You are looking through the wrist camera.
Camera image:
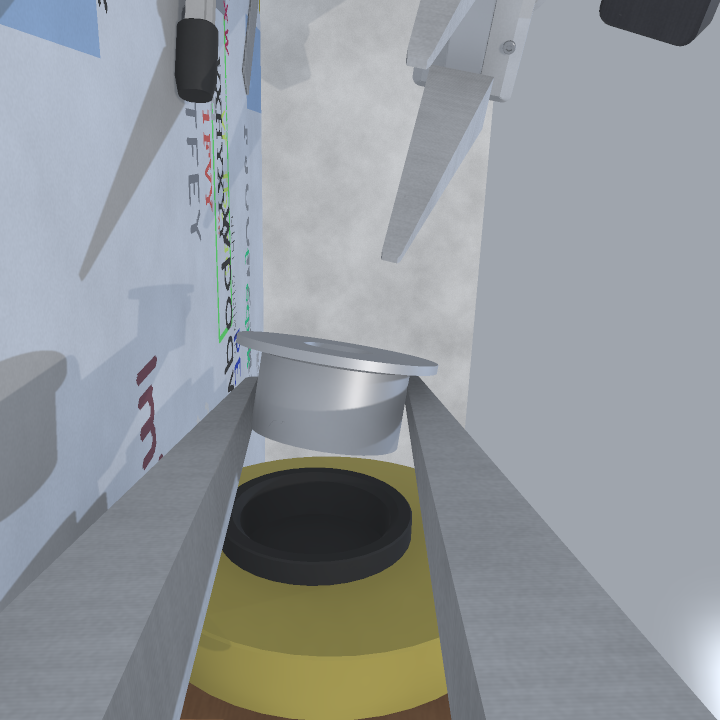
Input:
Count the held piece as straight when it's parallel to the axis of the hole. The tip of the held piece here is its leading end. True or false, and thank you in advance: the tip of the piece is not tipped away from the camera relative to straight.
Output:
True

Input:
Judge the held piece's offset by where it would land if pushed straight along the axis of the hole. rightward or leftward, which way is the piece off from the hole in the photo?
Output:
rightward

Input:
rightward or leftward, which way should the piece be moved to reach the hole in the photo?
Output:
leftward

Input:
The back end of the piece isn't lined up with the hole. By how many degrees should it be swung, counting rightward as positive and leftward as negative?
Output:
-8°

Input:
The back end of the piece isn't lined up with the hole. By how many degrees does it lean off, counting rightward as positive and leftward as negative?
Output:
+8°

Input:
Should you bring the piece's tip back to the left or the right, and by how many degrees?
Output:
The right, 8°
